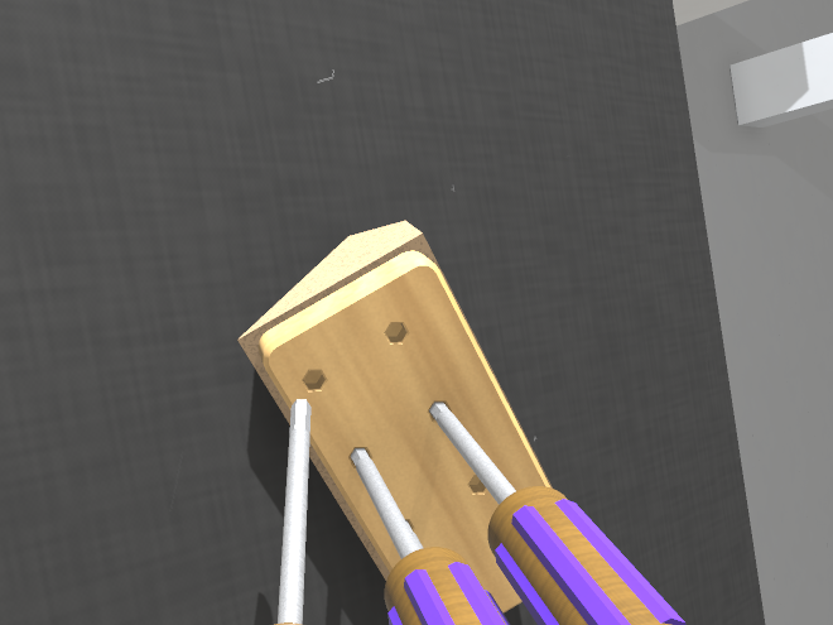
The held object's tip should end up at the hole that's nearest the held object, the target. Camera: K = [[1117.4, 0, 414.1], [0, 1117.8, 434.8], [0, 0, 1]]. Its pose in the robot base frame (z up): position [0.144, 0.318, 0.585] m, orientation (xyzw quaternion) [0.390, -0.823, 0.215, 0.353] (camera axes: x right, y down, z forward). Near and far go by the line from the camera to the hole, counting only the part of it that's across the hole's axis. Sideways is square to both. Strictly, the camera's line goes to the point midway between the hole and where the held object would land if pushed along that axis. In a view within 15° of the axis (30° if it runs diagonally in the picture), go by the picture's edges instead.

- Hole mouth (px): x=314, y=380
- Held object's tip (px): x=301, y=405
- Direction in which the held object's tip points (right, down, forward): [-0.05, -0.61, 0.79]
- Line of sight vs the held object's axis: 36°
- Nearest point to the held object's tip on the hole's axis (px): x=322, y=396
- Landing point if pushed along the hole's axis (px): x=294, y=390
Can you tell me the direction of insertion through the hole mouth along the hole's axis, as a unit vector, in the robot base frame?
[0.00, -0.66, -0.75]
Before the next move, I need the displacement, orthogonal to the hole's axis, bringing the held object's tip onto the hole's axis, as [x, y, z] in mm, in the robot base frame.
[-0.5, -3.6, 3.2]
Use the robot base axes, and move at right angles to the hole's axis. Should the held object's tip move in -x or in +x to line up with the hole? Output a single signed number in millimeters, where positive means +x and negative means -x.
-0.5
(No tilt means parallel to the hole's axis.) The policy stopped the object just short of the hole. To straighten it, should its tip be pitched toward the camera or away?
Its tip should be pitched away from the camera.
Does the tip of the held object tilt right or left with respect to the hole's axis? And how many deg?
Right, 16°
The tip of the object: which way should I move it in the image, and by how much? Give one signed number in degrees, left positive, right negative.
16°
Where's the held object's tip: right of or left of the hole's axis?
Left
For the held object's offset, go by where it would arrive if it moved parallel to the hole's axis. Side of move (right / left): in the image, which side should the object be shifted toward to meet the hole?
Right
